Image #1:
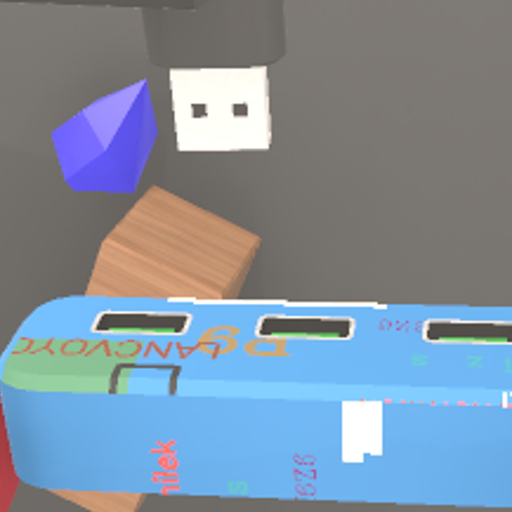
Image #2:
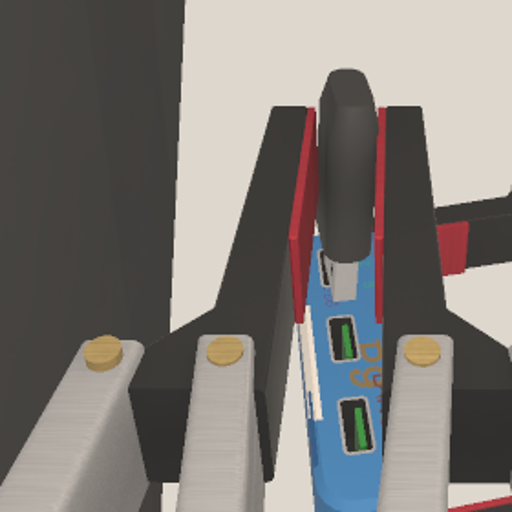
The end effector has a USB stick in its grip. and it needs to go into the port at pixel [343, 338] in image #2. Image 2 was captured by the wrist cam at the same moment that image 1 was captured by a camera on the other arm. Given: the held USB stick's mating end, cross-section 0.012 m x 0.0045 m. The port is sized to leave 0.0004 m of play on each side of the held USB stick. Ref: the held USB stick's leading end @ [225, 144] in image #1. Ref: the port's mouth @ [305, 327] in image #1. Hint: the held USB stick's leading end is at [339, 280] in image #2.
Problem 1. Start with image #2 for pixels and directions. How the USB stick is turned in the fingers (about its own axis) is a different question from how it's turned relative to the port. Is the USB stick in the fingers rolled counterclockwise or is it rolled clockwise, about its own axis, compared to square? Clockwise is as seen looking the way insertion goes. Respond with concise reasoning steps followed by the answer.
Across its tip, its midline runs from [328, 281] to [350, 279]
Square in the fingers, that would run from [328, 279] to [350, 281]
So it's rolled about 12° counterclockwise
Final answer: Counterclockwise
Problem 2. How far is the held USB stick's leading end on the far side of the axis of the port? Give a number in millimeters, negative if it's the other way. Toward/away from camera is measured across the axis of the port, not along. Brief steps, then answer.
Image #2: tip at [339, 280], port at [343, 338]
Image #1: tip at [225, 144], port at [305, 327]
Let g be the gap along the axis, d the offset away from image #2's camera, and s the offset to the right in image #2
s ≈ -0.5 mm
In image #2 it looks 11.2 mm out along the axis: 0.69 g + 0.72 d = 11.2
In image #1 it looks 24.8 mm out along the axis: 0.87 g - 0.11 d - 0.48 s = 24.8
Solving: g = 26.9 mm, d = -10.3 mm
Final answer: -10.3
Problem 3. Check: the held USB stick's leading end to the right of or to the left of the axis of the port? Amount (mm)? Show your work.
Tip at [339, 280], port at [343, 338]
Gap along the axis ≈ 26.8 mm
Pushed straight in, it lands at [341, 373]
Its miss has a component of 2.4 px left
Scale that way ≈ 4.54 px/mm
Offset = 2.4 / 4.54 = 0.5 mm
Final answer: 0.5 mm left
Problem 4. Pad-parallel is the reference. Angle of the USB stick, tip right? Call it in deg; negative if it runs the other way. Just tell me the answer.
-4
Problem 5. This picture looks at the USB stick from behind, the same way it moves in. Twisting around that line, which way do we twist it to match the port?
Clockwise.
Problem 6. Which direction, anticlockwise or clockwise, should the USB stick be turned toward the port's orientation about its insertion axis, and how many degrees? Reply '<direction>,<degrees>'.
clockwise,3
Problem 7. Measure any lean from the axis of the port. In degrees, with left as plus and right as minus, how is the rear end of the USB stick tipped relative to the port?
-3°
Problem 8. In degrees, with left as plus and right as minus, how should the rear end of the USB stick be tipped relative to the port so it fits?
+3°
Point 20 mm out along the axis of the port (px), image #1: [301, 197]
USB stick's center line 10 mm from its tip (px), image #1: [218, 72]
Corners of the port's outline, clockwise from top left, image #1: [263, 317], [351, 319], [348, 337], [258, 335]
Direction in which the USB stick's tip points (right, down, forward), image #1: [0.03, 0.83, 0.55]
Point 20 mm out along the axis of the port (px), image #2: [342, 271]
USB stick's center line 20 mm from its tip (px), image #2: [344, 201]
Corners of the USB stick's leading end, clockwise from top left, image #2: [324, 261], [345, 259], [356, 300], [333, 302]
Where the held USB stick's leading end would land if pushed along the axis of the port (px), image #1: [237, 320]
